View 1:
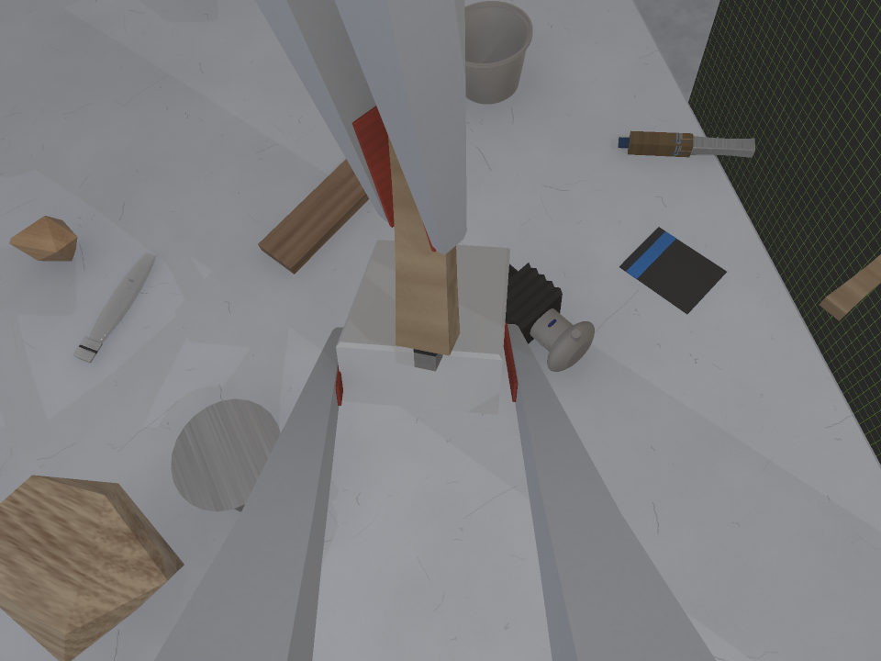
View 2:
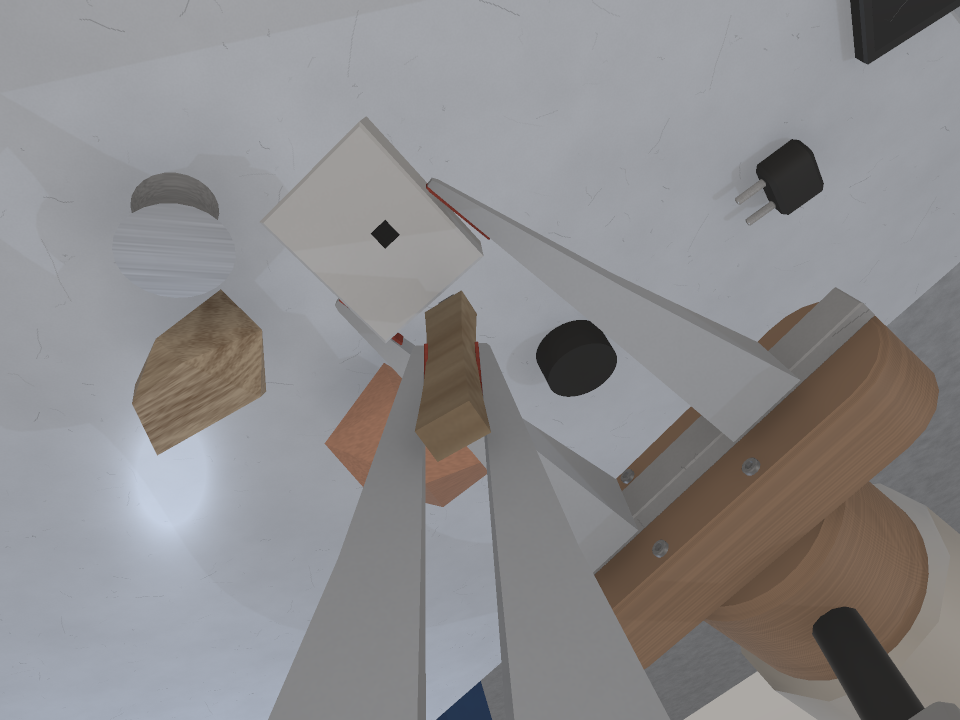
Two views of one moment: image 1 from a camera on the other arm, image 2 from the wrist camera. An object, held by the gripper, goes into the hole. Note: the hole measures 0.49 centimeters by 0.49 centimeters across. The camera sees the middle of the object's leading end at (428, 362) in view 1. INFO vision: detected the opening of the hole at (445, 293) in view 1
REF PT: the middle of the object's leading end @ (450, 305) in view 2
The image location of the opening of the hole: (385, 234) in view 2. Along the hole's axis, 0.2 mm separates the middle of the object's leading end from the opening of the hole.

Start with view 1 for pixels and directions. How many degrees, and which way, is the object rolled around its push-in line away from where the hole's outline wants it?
10° clockwise.

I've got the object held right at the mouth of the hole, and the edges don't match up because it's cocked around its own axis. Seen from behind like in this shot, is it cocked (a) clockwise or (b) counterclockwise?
a

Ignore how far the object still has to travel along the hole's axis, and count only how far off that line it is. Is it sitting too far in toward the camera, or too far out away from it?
Too far in toward the camera

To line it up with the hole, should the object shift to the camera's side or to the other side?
the other side

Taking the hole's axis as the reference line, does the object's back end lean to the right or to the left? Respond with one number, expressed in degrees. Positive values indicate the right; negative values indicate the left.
0

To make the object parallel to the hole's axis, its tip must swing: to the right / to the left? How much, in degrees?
0 degrees

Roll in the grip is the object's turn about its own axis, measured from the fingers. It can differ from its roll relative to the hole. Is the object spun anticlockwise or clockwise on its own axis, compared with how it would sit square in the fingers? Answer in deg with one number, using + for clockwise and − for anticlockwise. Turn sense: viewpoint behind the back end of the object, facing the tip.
-30
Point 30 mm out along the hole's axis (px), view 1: (446, 164)
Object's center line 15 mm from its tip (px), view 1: (427, 298)
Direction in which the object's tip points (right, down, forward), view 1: [0.01, 0.77, 0.63]
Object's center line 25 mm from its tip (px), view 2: (451, 342)
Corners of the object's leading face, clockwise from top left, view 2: (438, 302), (453, 293), (462, 307), (447, 316)
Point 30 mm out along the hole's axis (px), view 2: (373, 268)
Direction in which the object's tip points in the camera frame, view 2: [-0.04, -0.41, 0.91]
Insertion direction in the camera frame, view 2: [-0.05, -0.40, 0.91]
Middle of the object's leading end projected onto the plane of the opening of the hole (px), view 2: (450, 304)
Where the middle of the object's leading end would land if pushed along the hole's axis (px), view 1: (428, 363)
